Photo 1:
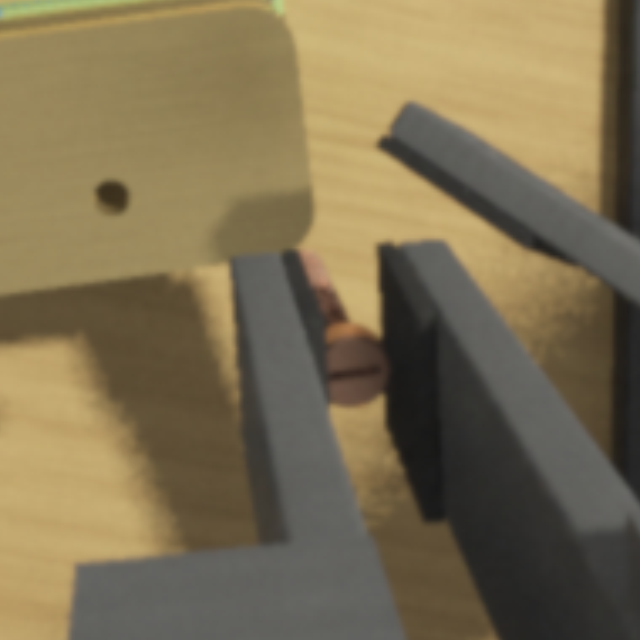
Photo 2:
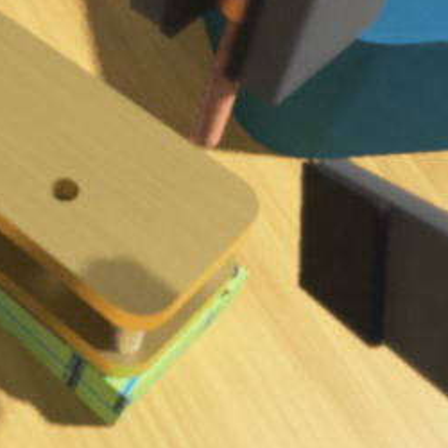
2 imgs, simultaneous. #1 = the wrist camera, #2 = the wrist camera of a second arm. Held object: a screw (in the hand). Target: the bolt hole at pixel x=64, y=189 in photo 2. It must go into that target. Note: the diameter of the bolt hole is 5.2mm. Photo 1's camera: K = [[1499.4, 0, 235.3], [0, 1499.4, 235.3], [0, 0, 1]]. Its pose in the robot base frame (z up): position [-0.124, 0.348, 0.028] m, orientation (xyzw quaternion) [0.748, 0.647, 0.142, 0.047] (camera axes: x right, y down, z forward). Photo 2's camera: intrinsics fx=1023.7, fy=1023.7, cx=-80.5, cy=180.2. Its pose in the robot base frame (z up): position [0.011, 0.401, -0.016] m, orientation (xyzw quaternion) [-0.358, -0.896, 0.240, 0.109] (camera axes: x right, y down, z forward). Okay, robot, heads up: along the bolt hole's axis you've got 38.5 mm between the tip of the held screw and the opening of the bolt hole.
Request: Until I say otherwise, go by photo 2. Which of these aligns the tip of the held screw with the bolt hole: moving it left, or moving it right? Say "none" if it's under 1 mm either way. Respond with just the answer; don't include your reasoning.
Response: Left
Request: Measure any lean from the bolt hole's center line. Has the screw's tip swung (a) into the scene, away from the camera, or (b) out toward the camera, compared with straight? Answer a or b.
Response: a
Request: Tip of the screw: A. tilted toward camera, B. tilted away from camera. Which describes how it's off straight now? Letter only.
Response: B
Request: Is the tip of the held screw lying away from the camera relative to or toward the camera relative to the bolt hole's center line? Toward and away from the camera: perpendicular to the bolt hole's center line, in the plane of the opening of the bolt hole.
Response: Toward
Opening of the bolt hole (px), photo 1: [111, 198]
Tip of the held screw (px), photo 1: [305, 265]
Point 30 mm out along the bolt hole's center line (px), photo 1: [105, 259]
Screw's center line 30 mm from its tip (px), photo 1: [349, 366]
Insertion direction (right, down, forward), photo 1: [-0.06, -0.27, 0.96]
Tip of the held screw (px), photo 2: [204, 136]
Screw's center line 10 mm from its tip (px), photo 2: [218, 93]
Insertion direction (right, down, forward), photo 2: [0.04, 0.57, 0.82]
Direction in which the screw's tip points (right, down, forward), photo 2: [0.05, 0.52, 0.85]
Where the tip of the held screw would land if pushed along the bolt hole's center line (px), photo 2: [162, 273]
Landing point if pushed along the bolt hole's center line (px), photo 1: [277, 185]
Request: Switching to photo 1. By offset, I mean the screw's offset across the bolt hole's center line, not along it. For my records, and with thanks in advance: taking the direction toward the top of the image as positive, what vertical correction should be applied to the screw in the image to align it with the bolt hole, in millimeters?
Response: -1.4 mm
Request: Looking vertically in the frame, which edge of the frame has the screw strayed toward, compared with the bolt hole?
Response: The top edge
